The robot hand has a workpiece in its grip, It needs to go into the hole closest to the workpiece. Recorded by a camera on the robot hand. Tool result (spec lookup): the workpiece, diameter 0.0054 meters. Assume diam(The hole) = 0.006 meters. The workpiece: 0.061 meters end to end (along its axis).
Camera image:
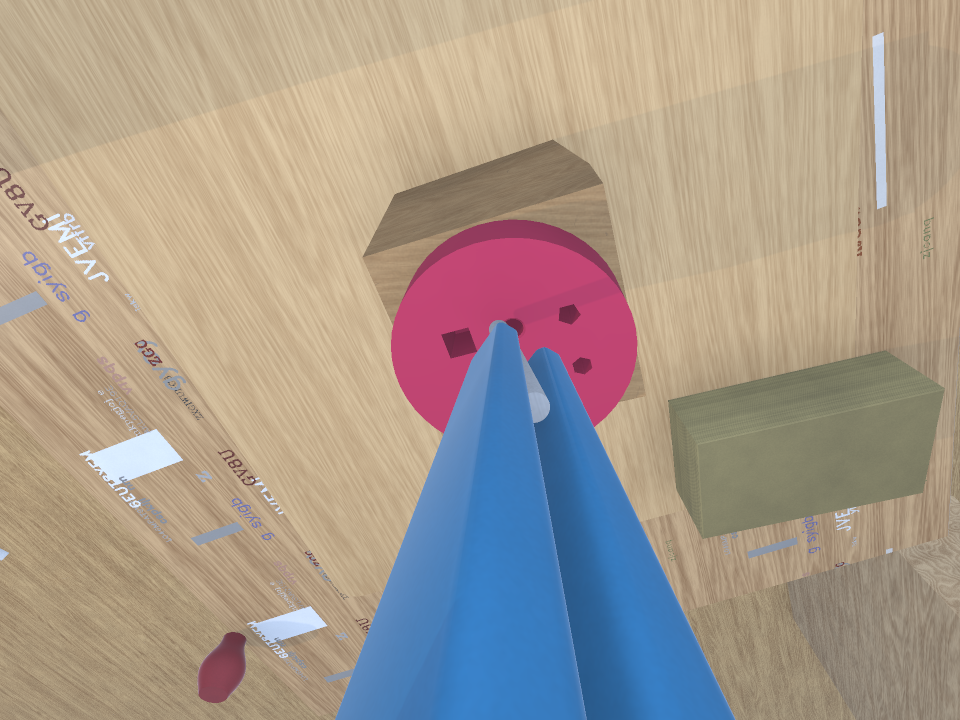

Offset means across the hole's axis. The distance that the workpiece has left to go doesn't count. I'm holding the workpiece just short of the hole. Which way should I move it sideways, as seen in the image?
Right.
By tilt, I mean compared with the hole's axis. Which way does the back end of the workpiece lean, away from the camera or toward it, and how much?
Toward the camera, 14 degrees.
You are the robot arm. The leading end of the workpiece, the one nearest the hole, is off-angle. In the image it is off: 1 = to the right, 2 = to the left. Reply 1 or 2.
2
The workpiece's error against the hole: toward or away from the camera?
Toward
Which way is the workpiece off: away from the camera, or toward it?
toward
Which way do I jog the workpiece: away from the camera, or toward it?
away
